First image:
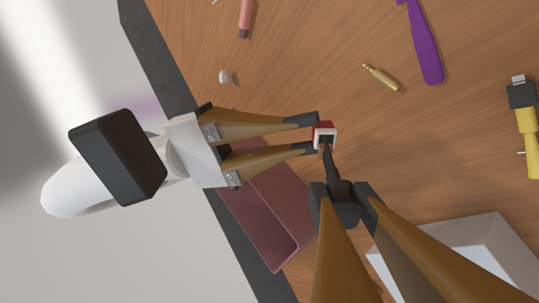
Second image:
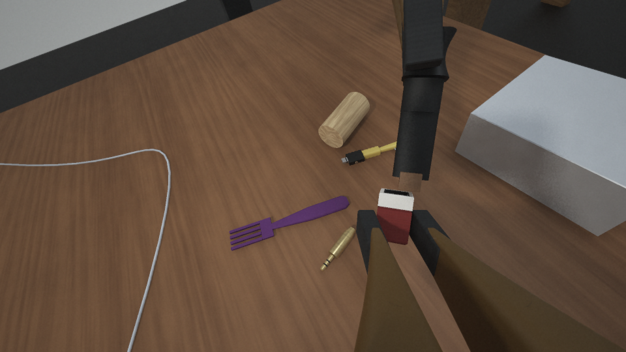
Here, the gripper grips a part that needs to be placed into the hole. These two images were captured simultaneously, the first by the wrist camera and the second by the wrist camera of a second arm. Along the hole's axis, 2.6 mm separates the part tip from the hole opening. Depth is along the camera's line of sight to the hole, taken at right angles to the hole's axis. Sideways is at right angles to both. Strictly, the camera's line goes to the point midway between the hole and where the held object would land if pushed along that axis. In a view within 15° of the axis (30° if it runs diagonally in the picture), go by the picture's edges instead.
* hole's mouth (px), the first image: (325,141)
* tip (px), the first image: (324,148)
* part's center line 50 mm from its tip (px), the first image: (336,190)
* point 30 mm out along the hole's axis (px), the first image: (333,162)
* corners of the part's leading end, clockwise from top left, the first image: (319,143), (331,143), (329,153), (317,153)
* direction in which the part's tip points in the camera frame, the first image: [0.07, -0.52, 0.85]
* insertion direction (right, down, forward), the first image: [0.03, -0.52, 0.85]
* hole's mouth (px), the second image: (396,192)
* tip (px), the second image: (408,189)
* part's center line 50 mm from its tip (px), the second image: (423,83)
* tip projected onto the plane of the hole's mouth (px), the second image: (407,194)
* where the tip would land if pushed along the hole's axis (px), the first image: (323,146)

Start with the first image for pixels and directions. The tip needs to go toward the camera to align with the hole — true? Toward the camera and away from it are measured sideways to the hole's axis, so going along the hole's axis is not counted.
yes

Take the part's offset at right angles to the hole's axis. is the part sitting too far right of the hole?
no

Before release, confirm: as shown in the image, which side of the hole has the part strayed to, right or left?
Left

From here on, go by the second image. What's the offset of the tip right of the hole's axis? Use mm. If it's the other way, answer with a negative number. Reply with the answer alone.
5.4

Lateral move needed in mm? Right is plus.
-5.4 mm
